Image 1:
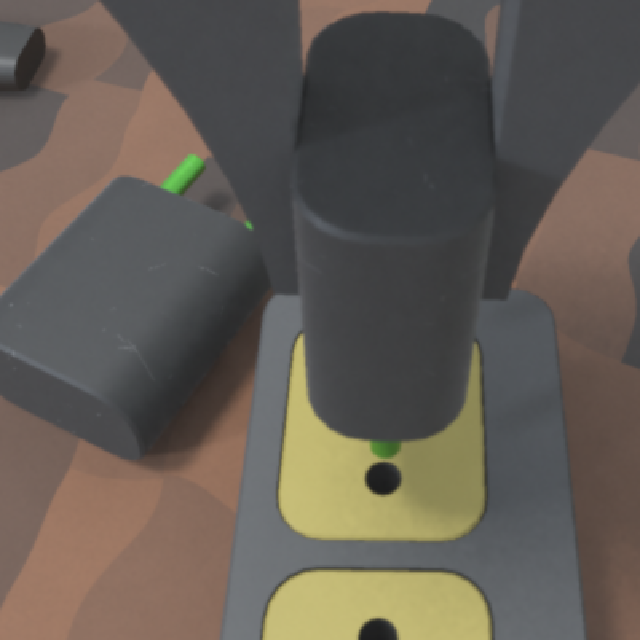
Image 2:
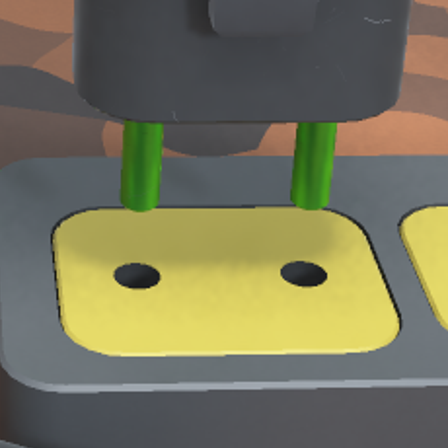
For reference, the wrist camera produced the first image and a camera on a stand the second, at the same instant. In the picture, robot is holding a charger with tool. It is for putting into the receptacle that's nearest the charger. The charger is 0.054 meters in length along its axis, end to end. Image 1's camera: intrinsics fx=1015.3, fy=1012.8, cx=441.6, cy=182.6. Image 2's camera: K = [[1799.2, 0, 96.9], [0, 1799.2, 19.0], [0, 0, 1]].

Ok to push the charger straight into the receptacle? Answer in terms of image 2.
Yes. It's lined up and straight, so guide it straight in.
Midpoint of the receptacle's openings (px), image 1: (385, 419)
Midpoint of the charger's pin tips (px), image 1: (387, 385)
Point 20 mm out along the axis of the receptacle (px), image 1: (387, 345)
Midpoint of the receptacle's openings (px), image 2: (220, 275)
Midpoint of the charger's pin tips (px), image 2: (224, 203)
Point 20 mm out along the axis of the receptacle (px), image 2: (233, 119)
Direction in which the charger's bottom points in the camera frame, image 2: [-0.04, 0.90, 0.42]
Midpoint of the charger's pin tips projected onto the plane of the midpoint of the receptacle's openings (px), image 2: (218, 274)
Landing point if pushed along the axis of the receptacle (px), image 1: (386, 418)
